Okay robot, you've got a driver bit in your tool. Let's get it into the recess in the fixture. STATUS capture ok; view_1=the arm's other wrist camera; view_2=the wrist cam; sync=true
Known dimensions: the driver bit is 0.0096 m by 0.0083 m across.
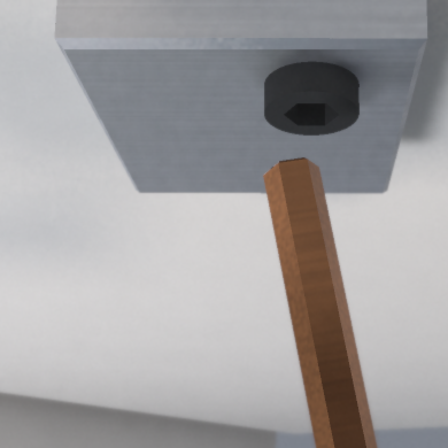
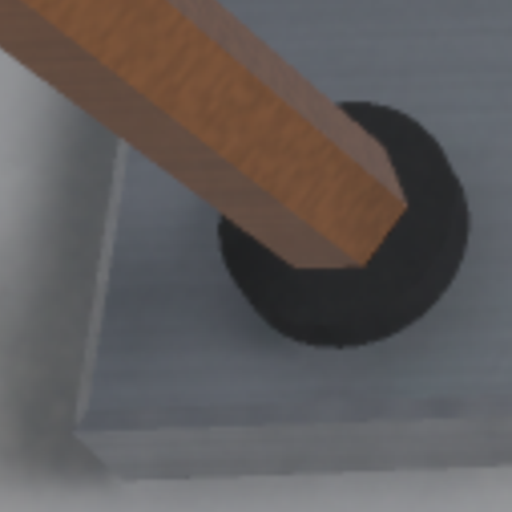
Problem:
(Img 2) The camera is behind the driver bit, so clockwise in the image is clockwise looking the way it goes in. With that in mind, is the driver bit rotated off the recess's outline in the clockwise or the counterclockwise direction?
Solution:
It's rotated off in the clockwise direction.

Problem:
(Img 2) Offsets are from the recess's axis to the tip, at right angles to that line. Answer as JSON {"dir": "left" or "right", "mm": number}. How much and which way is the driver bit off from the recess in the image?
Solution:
{"dir": "right", "mm": 4}

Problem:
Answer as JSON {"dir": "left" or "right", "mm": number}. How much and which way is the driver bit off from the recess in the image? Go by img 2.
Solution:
{"dir": "right", "mm": 4}

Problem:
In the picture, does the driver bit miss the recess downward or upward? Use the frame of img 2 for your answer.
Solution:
It misses downward in the picture.

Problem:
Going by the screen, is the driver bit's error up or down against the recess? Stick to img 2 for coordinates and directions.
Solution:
The error is down on the screen.

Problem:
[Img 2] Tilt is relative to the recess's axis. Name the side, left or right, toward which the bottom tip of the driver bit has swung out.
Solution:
right

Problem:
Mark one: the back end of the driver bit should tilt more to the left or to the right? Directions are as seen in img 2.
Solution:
right
